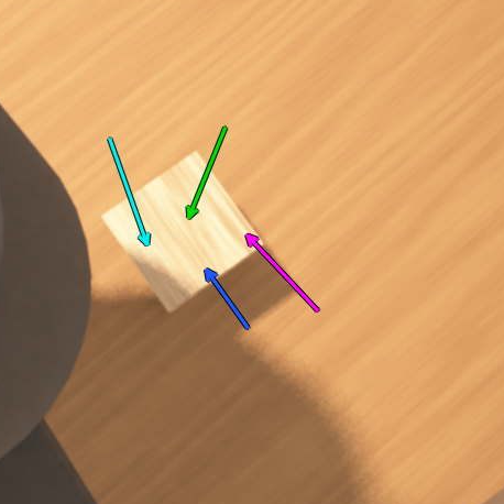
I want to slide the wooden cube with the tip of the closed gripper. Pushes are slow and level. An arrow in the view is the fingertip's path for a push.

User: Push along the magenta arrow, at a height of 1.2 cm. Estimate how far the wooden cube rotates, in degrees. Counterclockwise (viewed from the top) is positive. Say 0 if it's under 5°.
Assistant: 33
